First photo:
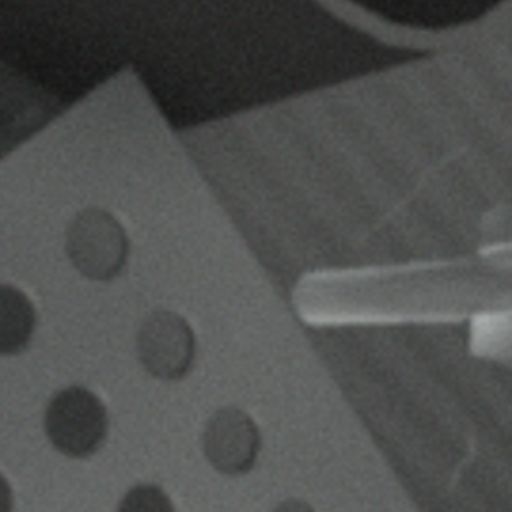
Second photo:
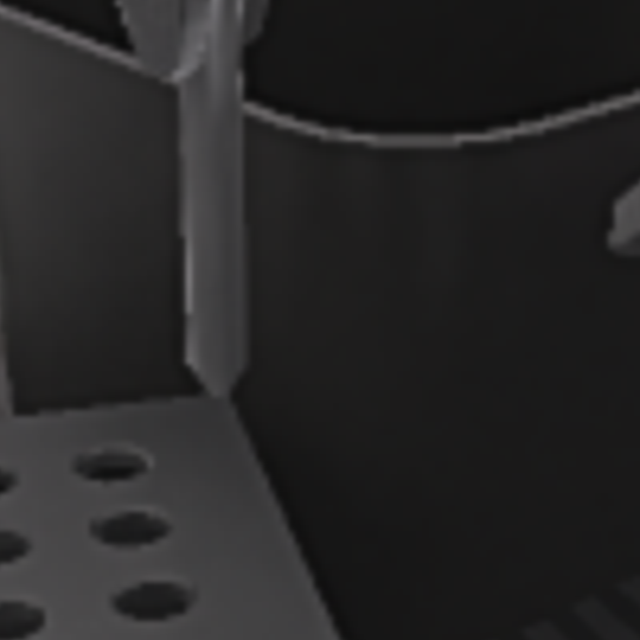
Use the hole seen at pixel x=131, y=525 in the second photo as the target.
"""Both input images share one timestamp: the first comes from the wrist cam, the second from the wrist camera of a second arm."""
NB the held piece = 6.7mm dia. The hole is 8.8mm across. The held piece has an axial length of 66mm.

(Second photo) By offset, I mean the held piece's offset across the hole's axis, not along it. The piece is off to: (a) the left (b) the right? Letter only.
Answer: b

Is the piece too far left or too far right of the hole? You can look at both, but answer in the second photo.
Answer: right

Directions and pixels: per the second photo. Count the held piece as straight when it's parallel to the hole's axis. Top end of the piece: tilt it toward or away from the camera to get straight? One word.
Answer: away

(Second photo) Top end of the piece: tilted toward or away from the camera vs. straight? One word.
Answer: toward

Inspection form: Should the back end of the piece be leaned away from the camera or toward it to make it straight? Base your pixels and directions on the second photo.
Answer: The back end should be leaned 2° away from the camera.
